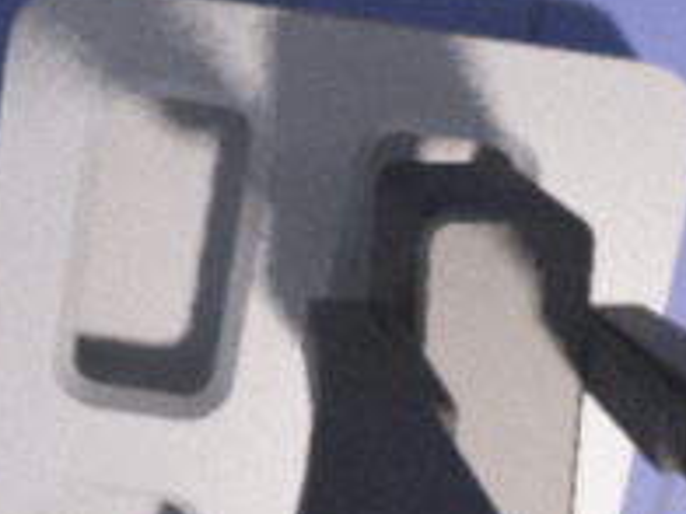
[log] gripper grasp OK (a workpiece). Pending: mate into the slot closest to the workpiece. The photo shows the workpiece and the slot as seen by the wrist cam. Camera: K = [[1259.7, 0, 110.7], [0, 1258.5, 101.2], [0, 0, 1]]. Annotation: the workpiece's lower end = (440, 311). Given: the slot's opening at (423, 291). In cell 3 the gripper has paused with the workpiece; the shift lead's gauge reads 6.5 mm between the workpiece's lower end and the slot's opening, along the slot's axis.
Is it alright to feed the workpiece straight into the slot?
No. Twist the workpiece 8° clockwise, as seen from its rear end. Then slide it straight in.

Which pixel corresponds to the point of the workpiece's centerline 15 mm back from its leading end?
(482, 370)

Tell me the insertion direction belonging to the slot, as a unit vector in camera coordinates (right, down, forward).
[0.03, -0.16, 0.99]

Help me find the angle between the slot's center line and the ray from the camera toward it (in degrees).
21

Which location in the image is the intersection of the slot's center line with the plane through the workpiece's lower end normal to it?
(438, 311)

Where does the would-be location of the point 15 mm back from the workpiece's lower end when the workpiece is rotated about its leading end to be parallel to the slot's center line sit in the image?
(480, 366)

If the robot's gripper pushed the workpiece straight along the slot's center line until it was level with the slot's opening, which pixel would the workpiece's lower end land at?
(425, 291)
